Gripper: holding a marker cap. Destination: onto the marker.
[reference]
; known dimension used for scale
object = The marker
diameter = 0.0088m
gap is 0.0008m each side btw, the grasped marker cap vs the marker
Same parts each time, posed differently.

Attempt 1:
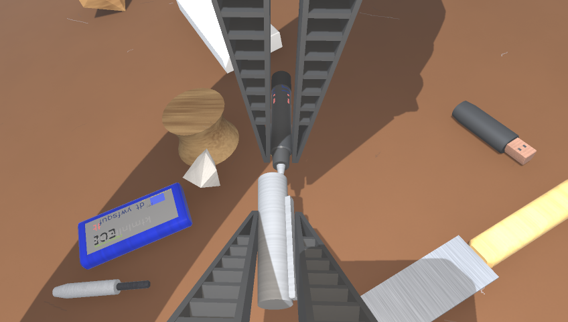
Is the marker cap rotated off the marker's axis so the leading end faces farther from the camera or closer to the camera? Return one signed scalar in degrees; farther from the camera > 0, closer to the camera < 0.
0
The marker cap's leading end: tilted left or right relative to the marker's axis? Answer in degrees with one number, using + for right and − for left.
-2
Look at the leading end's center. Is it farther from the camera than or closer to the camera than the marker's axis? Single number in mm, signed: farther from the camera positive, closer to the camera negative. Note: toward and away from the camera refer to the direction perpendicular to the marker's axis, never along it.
+1.5
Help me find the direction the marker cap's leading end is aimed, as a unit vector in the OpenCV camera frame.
[-0.02, -0.82, 0.58]
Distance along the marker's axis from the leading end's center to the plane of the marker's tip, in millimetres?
2.0 mm

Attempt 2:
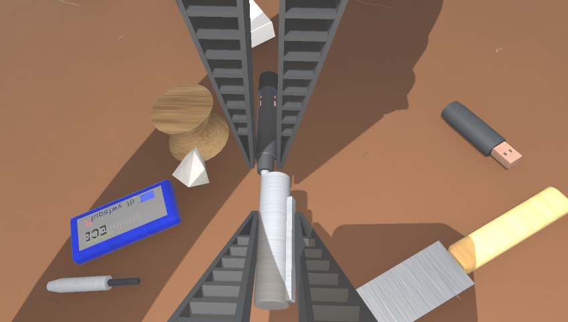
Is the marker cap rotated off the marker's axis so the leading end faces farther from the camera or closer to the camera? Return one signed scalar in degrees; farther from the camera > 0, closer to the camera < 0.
+2
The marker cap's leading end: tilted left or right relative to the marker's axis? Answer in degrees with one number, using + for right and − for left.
0
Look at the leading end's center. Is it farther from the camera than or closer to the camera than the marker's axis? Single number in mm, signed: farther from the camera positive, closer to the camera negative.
-3.5
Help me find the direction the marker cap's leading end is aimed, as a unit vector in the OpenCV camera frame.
[0.03, -0.84, 0.54]
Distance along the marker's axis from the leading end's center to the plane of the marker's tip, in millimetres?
0.6 mm

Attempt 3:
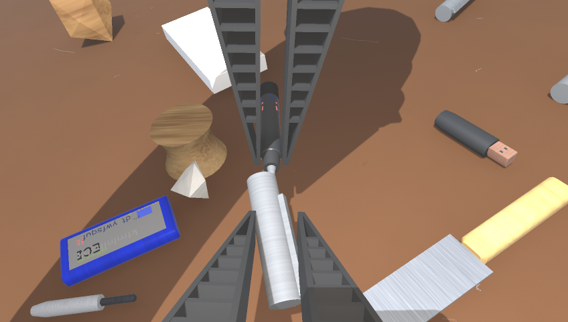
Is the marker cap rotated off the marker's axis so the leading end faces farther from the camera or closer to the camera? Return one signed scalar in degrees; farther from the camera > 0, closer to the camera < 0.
-10
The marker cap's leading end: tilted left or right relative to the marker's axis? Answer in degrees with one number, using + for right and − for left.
-9
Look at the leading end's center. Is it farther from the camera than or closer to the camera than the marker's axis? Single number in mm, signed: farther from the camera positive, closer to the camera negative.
0.0
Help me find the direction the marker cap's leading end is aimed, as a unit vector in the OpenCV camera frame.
[-0.19, -0.84, 0.51]
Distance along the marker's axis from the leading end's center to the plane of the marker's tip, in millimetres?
1.7 mm

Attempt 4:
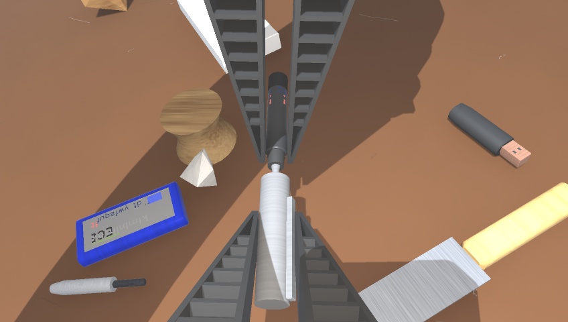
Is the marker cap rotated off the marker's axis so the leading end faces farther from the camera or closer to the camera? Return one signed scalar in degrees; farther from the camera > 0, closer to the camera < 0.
0
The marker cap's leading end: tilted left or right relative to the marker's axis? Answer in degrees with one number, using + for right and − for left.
0
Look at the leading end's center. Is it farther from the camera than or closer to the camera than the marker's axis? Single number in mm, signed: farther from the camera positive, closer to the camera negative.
0.0
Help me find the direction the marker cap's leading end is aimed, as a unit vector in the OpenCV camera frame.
[0.02, -0.82, 0.57]
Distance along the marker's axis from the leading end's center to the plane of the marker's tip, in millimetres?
2.8 mm

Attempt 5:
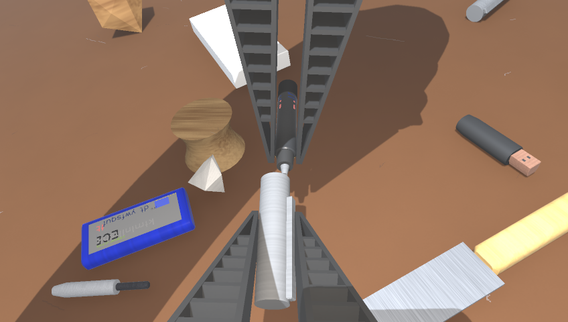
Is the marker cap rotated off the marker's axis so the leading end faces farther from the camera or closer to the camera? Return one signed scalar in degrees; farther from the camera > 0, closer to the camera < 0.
-5
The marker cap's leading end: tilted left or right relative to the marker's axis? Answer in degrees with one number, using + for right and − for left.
-1
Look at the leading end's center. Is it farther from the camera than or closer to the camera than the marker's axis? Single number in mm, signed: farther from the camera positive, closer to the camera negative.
+0.4
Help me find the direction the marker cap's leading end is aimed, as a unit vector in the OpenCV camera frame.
[0.02, -0.82, 0.57]
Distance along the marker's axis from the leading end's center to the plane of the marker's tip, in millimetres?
3.2 mm

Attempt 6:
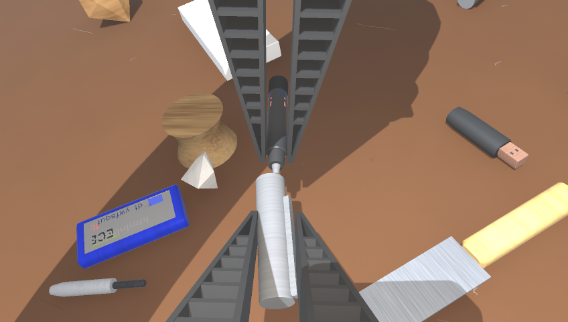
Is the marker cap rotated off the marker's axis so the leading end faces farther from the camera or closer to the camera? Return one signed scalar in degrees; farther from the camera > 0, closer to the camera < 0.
0
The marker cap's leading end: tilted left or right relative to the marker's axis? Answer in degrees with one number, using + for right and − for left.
-4
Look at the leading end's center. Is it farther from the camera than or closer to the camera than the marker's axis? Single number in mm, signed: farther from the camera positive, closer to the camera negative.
-0.2
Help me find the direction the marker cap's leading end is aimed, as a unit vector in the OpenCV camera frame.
[-0.05, -0.79, 0.61]
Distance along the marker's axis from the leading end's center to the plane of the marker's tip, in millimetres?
4.3 mm
